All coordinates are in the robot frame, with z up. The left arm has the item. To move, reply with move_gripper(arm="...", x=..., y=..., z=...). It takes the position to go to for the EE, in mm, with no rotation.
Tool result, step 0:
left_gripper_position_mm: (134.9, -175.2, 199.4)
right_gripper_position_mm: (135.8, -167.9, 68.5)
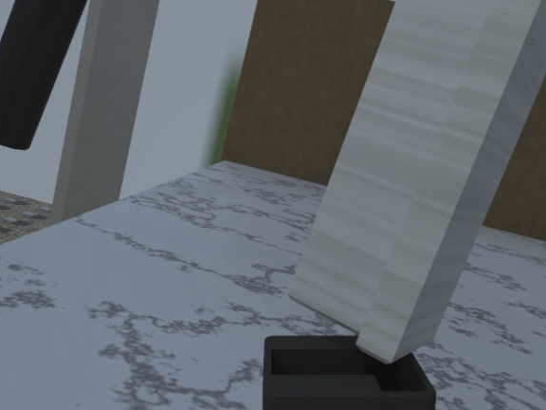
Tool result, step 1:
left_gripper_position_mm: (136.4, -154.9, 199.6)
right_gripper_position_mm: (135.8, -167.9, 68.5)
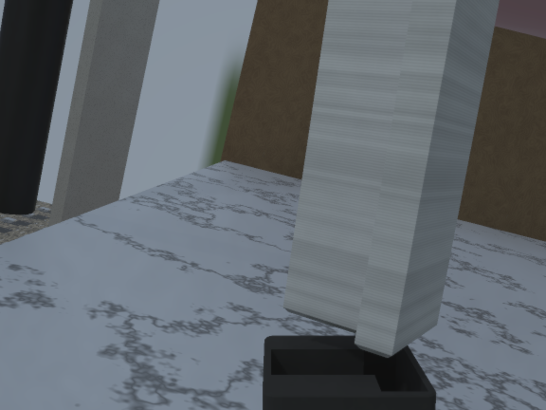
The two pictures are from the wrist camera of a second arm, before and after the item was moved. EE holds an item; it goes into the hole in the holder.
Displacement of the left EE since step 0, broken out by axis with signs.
(1.5, 20.3, 0.2)
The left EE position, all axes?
(136.4, -154.9, 199.6)
